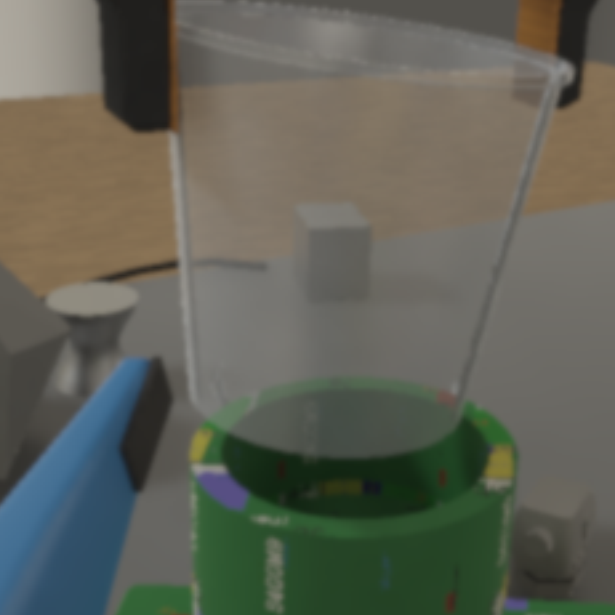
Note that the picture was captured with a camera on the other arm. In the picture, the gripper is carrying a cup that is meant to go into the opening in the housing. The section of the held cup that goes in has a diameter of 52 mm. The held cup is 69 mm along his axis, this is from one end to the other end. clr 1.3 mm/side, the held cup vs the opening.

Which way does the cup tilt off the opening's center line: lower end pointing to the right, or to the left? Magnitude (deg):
4° left

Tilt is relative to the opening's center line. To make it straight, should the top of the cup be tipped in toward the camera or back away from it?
It should be tipped 3 degrees in toward the camera.

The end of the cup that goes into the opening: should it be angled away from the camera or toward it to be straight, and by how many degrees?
Away from the camera, 3°

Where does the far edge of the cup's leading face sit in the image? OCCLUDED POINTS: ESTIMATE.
[331, 346]

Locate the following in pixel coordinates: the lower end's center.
[328, 395]

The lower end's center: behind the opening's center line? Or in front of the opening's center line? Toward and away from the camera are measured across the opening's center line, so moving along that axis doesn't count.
in front

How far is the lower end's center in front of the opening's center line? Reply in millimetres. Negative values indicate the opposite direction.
6.8

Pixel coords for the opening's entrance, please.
[357, 446]

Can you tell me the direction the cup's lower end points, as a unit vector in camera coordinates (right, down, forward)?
[-0.15, 0.94, 0.32]

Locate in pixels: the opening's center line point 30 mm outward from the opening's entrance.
[362, 311]

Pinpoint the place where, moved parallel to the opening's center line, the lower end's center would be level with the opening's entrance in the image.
[326, 463]

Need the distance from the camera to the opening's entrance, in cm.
23.7 cm

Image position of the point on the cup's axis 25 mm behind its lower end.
[342, 273]

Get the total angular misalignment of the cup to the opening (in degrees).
5
